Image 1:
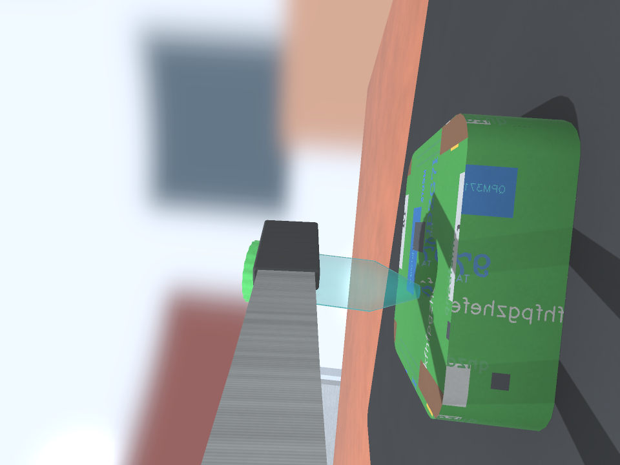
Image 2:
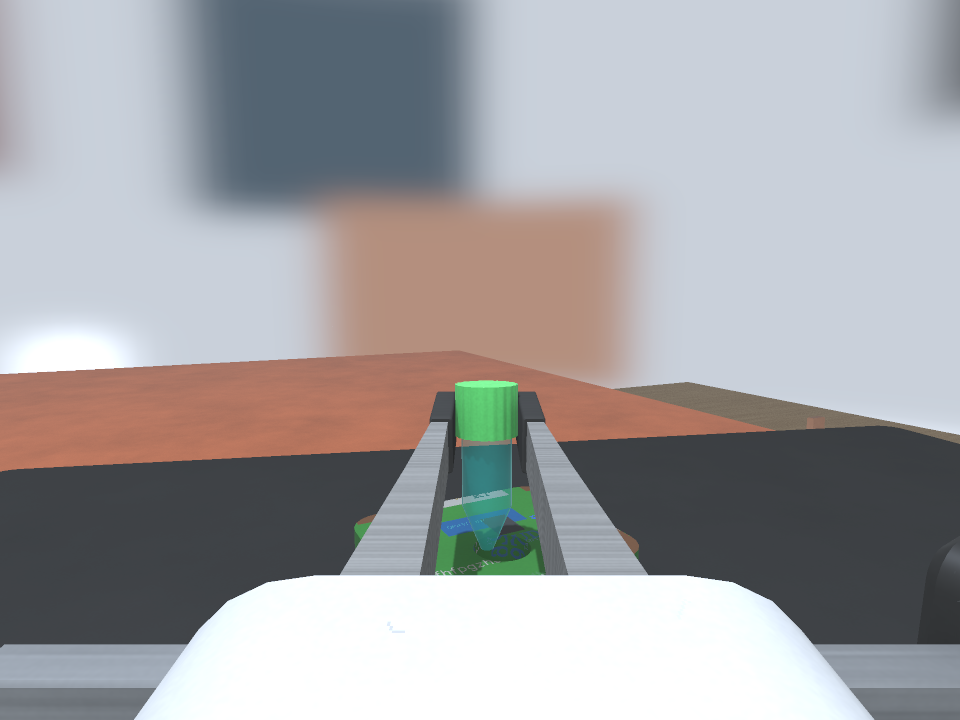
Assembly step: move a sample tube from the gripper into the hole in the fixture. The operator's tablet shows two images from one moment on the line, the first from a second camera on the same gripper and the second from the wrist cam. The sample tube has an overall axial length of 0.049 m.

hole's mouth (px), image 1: (428, 266)
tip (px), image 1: (419, 291)
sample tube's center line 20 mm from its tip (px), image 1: (348, 283)
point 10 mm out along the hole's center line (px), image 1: (393, 263)
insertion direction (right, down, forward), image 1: [0.99, 0.09, -0.06]
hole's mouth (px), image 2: (502, 547)
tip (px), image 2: (487, 548)
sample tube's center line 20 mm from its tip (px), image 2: (486, 481)
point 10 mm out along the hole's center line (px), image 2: (502, 516)
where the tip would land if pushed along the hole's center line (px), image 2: (487, 557)
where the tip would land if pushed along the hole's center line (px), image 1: (429, 292)
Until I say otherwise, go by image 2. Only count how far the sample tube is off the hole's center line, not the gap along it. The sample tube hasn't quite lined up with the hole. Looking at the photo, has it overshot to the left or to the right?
It has overshot to the left.
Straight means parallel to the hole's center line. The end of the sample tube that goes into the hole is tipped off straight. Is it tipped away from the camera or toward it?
toward
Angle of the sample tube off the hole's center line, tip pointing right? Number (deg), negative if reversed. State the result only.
0
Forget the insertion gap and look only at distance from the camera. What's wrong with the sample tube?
Too close to the camera.
